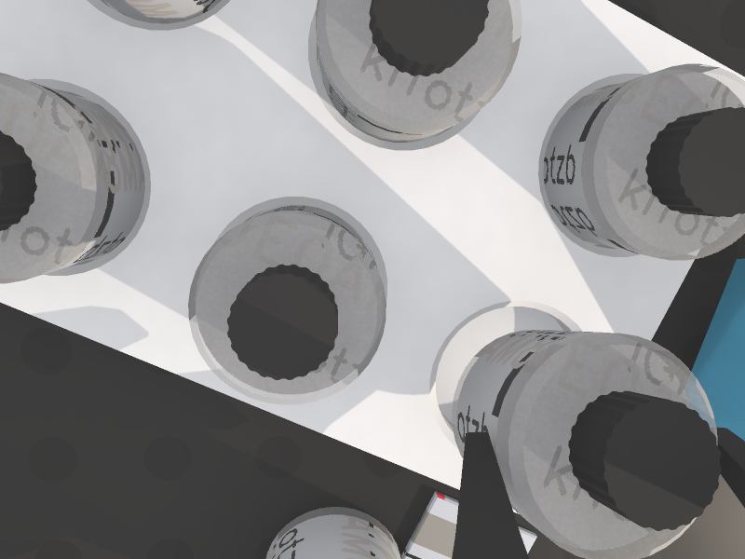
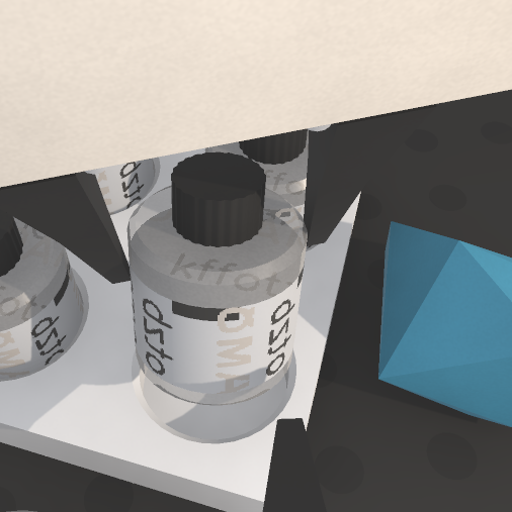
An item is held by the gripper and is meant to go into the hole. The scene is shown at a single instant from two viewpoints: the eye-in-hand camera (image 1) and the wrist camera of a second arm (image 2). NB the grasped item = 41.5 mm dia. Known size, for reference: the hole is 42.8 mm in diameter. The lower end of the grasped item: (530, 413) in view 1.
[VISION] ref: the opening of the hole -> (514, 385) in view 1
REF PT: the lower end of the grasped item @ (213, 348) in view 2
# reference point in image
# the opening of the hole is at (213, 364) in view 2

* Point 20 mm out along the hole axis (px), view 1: (540, 413)
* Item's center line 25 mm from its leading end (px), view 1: (577, 431)
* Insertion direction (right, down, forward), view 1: [-0.08, -0.16, 0.98]
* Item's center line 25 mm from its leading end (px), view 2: (215, 276)
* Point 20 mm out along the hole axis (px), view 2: (211, 326)
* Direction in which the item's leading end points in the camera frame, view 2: [-0.01, 0.80, 0.60]
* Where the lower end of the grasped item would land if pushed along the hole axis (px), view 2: (214, 372)
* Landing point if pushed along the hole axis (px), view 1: (514, 394)
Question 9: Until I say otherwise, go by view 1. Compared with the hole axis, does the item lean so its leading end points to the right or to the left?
Left
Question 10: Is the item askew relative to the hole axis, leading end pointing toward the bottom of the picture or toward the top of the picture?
Down
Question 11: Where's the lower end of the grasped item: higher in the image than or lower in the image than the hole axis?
Lower
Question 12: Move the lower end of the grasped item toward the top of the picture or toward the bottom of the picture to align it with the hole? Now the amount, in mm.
2.6 mm up
